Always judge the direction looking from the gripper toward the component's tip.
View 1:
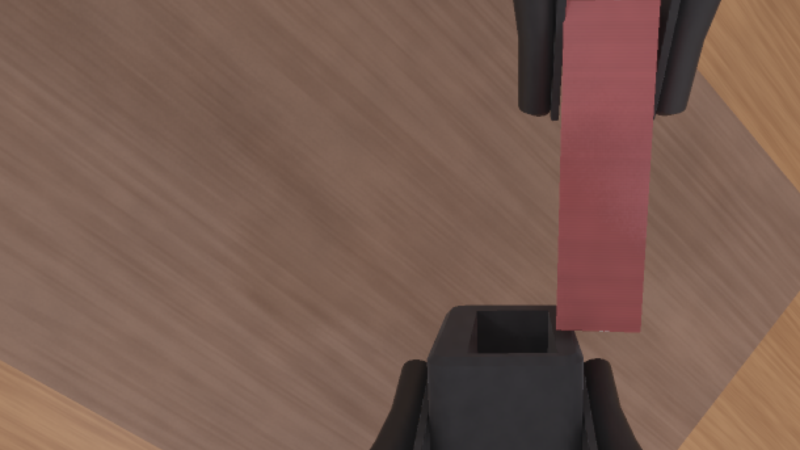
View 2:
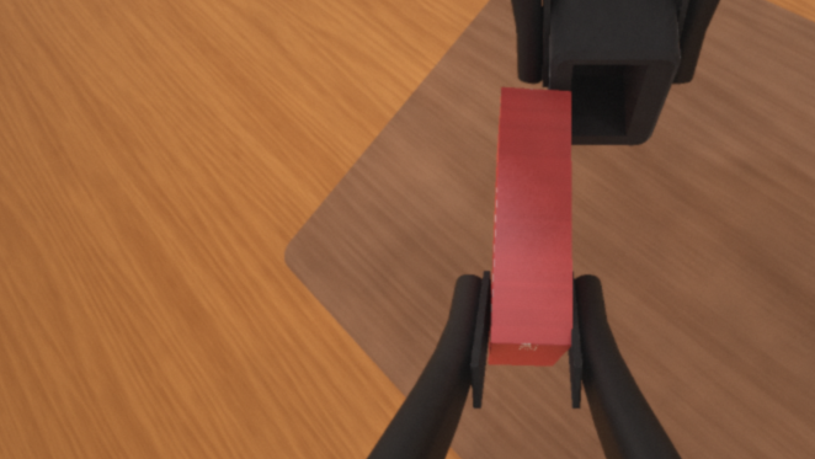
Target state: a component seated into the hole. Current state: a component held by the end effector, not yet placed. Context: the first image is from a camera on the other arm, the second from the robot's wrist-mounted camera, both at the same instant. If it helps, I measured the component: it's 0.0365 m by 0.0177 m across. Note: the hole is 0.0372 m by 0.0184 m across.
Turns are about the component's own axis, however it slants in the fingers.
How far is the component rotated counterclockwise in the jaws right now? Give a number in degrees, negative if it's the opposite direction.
-5

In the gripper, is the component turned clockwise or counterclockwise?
Clockwise
